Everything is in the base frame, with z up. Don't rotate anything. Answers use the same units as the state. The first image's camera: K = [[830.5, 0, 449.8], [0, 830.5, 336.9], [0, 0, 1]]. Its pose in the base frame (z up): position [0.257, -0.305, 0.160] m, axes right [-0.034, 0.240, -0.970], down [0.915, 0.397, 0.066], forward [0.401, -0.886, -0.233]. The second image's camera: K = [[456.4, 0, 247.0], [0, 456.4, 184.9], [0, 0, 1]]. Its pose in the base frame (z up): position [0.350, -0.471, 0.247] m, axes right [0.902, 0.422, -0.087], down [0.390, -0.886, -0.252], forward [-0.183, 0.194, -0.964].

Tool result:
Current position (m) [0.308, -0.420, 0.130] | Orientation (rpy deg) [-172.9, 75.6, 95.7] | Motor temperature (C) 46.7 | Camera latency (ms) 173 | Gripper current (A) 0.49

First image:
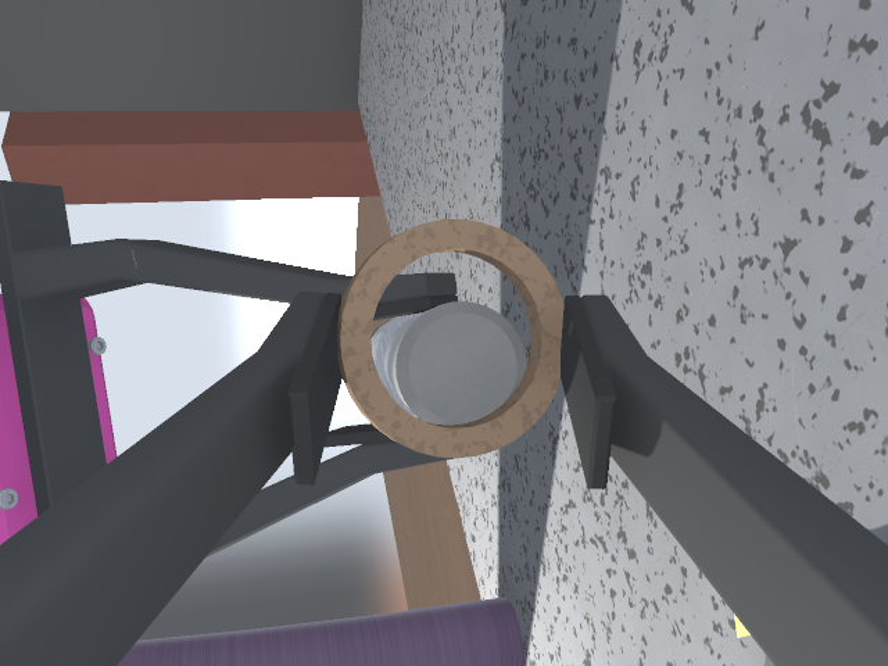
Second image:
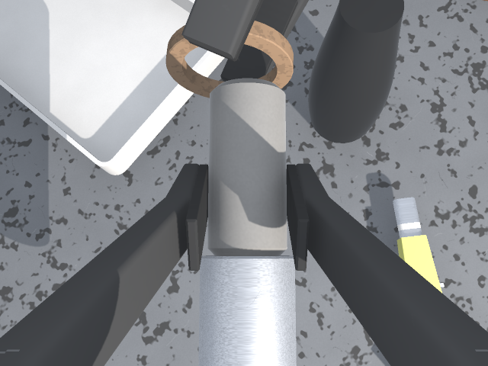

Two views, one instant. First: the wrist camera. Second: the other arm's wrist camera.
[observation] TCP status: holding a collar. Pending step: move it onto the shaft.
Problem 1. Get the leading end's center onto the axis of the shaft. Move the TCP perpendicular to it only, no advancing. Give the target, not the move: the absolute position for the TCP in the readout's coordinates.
[0.312, -0.418, 0.128]
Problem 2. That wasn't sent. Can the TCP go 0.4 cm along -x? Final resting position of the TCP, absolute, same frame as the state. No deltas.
[0.304, -0.420, 0.130]
